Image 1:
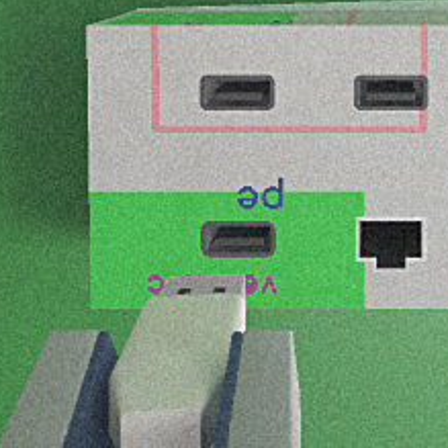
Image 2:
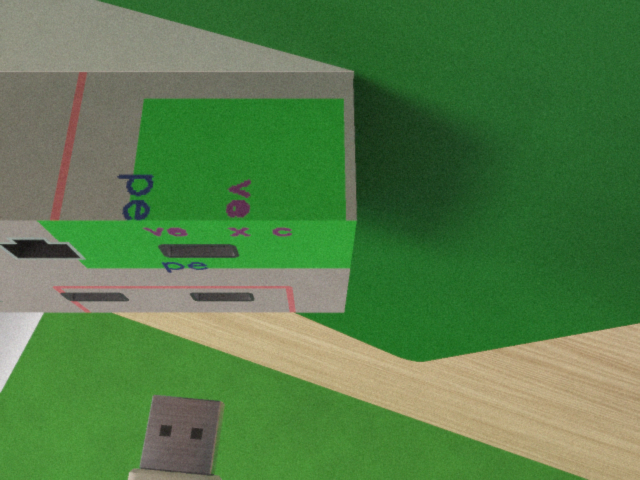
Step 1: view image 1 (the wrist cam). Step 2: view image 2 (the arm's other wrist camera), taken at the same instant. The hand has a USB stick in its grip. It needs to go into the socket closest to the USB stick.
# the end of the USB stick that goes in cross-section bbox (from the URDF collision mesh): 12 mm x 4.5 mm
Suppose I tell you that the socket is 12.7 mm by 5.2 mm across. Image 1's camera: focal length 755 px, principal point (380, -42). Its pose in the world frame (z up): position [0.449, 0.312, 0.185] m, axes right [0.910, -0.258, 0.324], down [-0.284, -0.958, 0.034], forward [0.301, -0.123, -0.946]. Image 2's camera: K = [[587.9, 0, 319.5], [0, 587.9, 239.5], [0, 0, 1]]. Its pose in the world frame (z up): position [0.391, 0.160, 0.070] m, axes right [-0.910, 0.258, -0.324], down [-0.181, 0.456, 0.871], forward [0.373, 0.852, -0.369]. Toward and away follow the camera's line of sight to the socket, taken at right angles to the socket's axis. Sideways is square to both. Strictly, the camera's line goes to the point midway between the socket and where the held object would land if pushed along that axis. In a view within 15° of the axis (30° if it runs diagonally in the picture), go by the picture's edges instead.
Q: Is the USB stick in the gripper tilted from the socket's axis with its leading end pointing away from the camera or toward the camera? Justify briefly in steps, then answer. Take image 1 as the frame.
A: If it were straight, the USB stick would be seen about 28° from end-on
It's seen about 25° from end-on
Its rear end leans 28 - 25 = 3° toward the camera, so its leading end points away from the camera
Final answer: Away

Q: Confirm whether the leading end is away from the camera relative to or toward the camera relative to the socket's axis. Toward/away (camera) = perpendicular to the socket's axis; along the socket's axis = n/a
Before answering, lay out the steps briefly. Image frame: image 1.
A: Image 1: leading end at (207, 289), socket at (238, 239)
Image 2: leading end at (189, 398), socket at (199, 251)
Let g be the gap along the axis, d the offset away from image 1's camera, and s the offset to the right in image 1
s ≈ -1.2 mm
In image 1 it looks 8.6 mm out along the axis: 0.41 g + 0.91 d + 0.01 s = 8.6
In image 2 it looks 26.0 mm out along the axis: 0.93 g - 0.36 d - 0.08 s = 26.0
Solving: g = 26.8 mm, d = -2.6 mm
Final answer: Toward

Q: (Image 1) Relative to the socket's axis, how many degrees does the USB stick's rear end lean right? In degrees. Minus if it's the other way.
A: 4

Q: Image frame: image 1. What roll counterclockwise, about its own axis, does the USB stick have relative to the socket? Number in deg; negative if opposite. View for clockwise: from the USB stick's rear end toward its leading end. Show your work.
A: Across its leading end, its midline runs from (168, 290) to (245, 287)
Matched to the socket, that would run from (168, 290) to (245, 287)
So it's rolled about 0°
Final answer: 0
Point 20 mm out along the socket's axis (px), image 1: (215, 287)
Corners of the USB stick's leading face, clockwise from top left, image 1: (168, 276), (245, 273), (245, 301), (168, 304)
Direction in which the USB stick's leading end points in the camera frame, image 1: [-0.09, 0.00, 1.00]
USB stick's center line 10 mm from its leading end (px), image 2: (179, 459)
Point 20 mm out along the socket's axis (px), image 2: (190, 356)
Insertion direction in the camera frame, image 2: [0.00, -0.92, 0.39]
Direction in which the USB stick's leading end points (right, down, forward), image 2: [0.09, -0.93, 0.36]
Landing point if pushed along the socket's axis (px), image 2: (201, 256)
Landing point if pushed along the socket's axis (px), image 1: (238, 223)

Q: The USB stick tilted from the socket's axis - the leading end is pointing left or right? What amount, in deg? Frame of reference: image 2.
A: 5 degrees right

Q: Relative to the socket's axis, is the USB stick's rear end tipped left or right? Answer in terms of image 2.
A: Left
